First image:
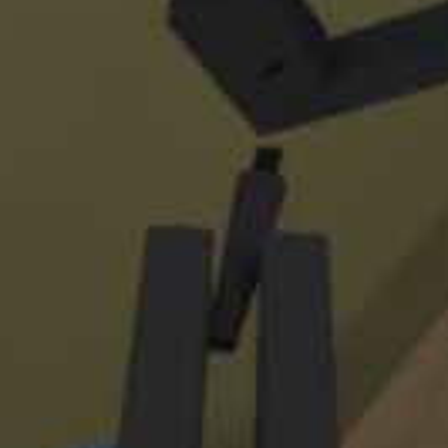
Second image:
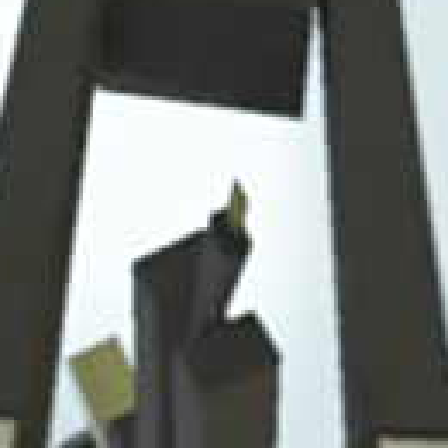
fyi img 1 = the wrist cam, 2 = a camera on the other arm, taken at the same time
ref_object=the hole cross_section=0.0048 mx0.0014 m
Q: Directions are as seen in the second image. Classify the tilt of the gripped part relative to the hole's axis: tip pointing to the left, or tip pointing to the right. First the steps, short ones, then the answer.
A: Tip at (241, 189)
30 mm back along its center line: (207, 318)
If it were straight, that would be at (230, 337)
The difference has a component of 24.9 px to the left
At about 6.96 px/mm, that's 24.9 / 6.96 = 3.6 mm
Its rear end leans asin(3.6 / 30) = 7° that way, so its tip points to the right
Final answer: Right
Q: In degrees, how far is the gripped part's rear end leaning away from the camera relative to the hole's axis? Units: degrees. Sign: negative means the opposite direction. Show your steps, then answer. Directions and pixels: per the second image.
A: Tip at (241, 189)
30 mm back along its center line: (207, 318)
If it were straight, that would be at (230, 337)
The difference has a component of 14.8 px further from the camera
At about 6.81 px/mm, that's 14.8 / 6.81 = 2.2 mm
Its rear end leans asin(2.2 / 30) = 4° that way, so its tip points nearer to the camera
Final answer: +4
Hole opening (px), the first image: (274, 70)
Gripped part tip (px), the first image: (270, 148)
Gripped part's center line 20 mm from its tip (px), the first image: (249, 233)
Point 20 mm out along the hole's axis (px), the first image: (271, 146)
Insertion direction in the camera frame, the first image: [0.06, -0.50, 0.87]
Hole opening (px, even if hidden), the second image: (251, 73)
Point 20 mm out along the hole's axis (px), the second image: (242, 186)
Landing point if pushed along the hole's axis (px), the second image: (250, 73)
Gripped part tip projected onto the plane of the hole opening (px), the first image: (273, 70)
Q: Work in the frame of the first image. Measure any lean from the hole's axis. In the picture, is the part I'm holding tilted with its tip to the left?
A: No
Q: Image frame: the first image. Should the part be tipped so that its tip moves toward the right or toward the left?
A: Its tip should move toward the left.
